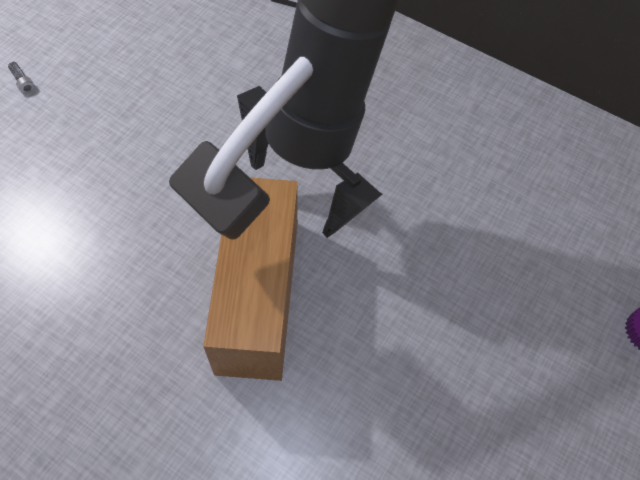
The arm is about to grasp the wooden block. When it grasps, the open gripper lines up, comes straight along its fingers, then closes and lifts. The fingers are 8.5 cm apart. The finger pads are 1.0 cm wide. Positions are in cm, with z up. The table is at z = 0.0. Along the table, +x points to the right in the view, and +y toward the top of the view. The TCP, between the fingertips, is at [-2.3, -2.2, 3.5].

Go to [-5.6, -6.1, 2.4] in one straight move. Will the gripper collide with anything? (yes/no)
yes
